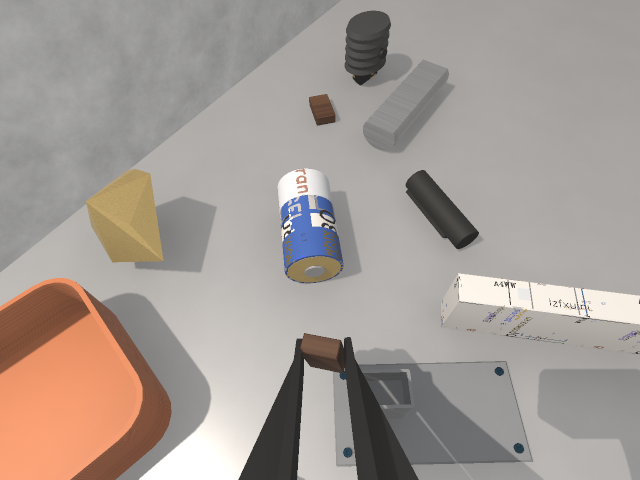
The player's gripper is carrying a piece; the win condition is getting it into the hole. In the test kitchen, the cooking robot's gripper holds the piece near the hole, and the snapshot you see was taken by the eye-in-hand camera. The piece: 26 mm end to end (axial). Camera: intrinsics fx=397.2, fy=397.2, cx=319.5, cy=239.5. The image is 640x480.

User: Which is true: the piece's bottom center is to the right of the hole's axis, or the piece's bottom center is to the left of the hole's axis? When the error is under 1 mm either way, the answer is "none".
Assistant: Left
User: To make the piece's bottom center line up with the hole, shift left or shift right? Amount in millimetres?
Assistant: 24.4 mm right
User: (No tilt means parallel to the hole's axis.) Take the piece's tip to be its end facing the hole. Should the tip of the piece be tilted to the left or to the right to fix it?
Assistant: The tip should be tilted to the left.
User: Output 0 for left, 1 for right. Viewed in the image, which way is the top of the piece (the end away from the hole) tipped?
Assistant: 0
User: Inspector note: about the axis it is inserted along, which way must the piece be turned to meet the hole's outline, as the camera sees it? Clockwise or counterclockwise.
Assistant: counterclockwise
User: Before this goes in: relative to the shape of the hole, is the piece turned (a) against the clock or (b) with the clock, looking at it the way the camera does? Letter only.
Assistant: b
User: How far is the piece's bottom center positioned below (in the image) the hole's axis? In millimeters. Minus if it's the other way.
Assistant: -9.9
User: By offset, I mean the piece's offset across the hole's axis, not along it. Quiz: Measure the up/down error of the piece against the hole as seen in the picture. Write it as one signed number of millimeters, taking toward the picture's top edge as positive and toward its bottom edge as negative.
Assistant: +9.9 mm
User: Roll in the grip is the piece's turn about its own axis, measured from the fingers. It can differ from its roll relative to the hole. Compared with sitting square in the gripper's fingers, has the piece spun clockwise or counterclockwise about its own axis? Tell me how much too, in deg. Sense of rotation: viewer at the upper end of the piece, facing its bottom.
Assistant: 14.4 deg clockwise
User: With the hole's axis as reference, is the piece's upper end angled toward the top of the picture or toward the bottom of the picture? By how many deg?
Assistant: 2.1 deg down
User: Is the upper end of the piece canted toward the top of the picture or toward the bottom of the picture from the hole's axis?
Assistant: Down
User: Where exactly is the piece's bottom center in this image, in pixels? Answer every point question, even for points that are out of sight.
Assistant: (328, 361)
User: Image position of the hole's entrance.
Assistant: (385, 388)
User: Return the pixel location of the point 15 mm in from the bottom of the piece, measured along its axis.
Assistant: (323, 353)
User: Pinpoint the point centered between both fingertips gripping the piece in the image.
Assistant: (323, 348)
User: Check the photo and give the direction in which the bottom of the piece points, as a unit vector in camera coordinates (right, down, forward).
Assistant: [0.15, 0.49, 0.86]
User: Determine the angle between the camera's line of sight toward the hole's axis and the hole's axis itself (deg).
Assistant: 13.9
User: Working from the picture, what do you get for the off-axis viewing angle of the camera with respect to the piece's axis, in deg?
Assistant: 14.8
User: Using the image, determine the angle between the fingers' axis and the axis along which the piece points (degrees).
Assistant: 43.9
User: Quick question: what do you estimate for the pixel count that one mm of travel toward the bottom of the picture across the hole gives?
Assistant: 2.4
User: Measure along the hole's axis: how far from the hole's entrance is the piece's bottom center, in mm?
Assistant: Unclear when looking along the axis: about 4 to 23 mm. A look from the side would settle it.
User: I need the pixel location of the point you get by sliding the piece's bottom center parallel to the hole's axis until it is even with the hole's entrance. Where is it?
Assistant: (328, 365)
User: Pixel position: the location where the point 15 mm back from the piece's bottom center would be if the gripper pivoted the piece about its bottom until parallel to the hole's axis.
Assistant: (328, 351)
